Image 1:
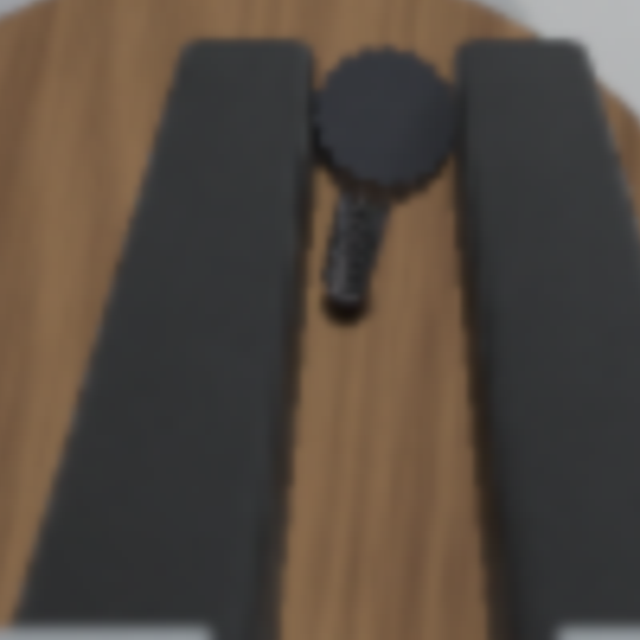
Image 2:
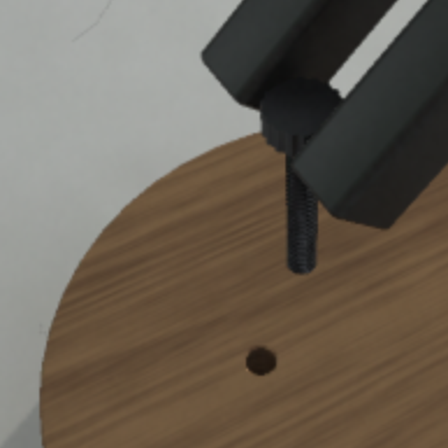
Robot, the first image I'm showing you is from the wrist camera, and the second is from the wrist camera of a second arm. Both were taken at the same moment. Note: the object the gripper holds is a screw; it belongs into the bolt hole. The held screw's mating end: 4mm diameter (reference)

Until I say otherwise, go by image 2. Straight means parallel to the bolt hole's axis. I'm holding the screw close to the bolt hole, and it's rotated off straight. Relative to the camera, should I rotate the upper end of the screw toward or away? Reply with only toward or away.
toward
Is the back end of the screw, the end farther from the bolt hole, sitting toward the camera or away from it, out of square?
Away from it
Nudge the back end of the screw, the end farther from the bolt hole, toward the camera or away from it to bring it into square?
Toward the camera
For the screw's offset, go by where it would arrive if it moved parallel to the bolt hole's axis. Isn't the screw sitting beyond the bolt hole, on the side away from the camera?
Yes
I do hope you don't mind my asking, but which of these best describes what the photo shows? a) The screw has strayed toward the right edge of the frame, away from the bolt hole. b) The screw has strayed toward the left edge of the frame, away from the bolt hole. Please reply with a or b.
a
